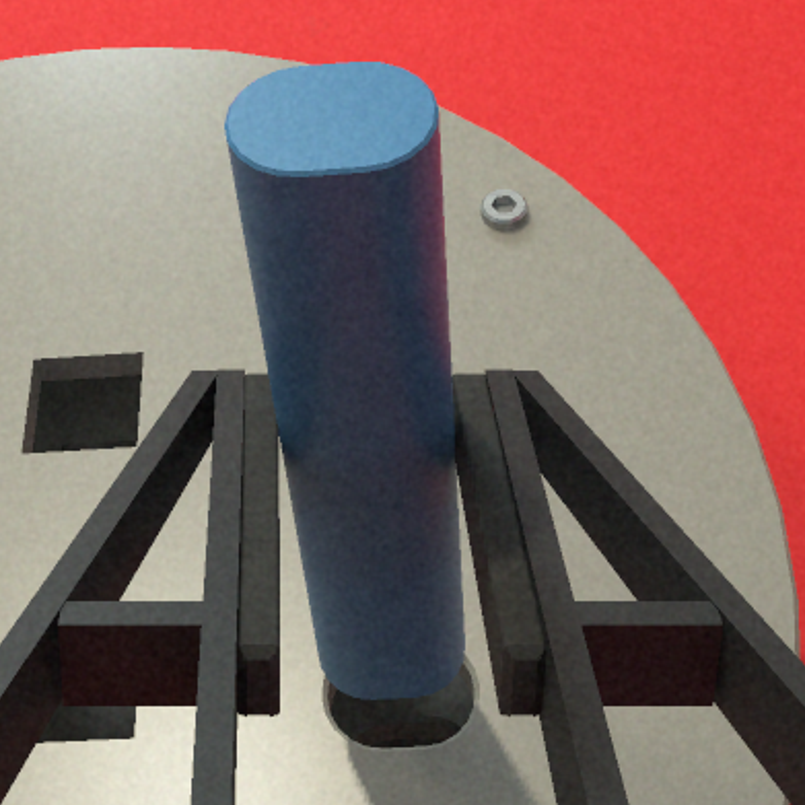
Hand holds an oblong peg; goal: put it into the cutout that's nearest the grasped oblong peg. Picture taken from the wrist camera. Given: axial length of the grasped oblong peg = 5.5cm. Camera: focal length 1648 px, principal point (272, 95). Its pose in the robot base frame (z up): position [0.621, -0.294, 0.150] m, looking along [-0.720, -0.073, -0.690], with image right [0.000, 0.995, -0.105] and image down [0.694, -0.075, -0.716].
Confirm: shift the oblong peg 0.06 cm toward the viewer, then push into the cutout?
No. That move goes the wrong way. Shift the oblong peg 0.06 cm away from the viewer. Then push it straight in.

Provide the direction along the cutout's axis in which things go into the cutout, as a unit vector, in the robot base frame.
[0.00, 0.00, -1.00]

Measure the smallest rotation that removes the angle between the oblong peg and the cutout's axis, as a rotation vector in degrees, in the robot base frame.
[0, 0, 0]

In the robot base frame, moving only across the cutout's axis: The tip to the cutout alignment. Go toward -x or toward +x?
-x

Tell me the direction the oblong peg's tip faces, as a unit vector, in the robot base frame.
[0.00, 0.00, -1.00]
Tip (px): (391, 648)
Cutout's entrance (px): (400, 691)
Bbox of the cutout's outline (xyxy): [327, 639, 474, 745]
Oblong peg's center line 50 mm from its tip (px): (338, 186)
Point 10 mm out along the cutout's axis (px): (393, 627)
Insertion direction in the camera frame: [0.10, 0.72, 0.69]
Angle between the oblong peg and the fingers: 68 degrees
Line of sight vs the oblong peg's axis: 27 degrees
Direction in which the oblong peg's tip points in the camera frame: [0.10, 0.72, 0.69]
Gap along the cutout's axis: 0.81 cm
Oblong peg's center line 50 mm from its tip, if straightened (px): (338, 186)
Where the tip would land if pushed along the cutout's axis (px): (397, 699)
